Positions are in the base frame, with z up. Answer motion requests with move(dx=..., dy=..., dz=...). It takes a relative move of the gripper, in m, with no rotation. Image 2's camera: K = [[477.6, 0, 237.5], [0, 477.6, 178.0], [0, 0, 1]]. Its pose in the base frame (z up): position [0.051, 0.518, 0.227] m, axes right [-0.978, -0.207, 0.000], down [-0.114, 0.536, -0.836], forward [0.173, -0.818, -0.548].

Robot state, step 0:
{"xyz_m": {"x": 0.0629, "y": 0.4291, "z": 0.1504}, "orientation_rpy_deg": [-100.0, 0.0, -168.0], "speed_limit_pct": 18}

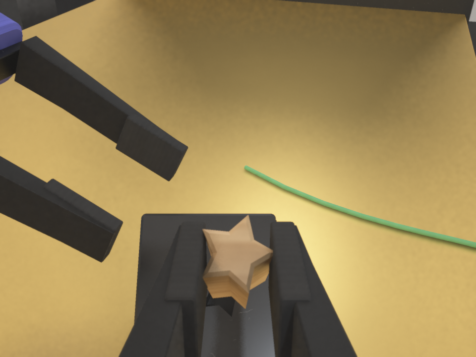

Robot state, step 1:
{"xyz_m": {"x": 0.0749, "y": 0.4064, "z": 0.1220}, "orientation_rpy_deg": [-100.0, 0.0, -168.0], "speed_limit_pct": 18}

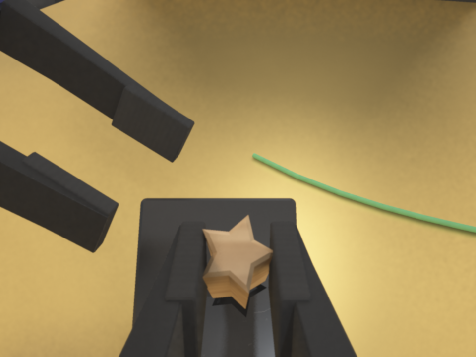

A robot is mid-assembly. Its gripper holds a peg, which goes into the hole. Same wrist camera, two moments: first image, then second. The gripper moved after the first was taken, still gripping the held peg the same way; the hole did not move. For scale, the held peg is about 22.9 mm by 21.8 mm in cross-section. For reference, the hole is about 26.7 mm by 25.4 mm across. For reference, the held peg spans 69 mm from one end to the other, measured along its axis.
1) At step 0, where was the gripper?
{"x": 0.0629, "y": 0.4291, "z": 0.1504}
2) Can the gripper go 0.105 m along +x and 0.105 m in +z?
move(dx=0.1050, dy=0.0000, dz=0.1050)
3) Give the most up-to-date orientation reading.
[-100.0, 0.0, -168.0]
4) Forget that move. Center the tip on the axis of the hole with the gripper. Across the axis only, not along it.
move(dx=-0.0001, dy=0.0004, dz=-0.0003)
